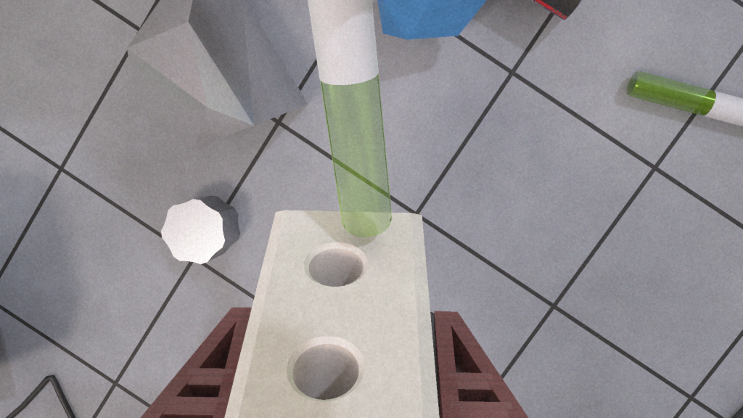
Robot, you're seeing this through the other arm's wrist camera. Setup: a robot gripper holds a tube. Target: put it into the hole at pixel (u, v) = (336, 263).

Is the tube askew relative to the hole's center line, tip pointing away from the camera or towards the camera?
towards
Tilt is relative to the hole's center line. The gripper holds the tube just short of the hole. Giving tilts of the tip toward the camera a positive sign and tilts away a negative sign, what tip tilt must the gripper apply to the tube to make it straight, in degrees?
-7°
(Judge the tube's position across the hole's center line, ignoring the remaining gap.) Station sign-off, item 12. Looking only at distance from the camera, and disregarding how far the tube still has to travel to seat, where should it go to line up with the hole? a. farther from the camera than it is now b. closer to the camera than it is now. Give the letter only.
b
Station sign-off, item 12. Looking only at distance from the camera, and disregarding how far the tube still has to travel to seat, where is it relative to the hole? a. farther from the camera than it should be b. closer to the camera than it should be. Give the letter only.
a
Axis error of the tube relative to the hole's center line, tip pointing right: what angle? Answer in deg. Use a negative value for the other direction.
6
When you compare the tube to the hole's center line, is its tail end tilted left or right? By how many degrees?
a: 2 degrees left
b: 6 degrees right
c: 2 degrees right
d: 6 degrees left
d
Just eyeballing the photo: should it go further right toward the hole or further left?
It should go further left.
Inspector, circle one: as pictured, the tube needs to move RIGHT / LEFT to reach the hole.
Left
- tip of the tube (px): (367, 224)
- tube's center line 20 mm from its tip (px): (353, 107)
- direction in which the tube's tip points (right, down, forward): [0.09, 0.84, 0.53]
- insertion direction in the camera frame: [-0.02, 0.78, 0.62]
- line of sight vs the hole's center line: 46 degrees
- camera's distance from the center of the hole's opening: 8.8 cm
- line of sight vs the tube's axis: 57 degrees
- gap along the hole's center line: 0.0040 m
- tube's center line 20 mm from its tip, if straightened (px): (368, 113)
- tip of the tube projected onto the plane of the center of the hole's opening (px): (367, 242)
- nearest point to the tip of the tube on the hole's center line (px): (335, 244)
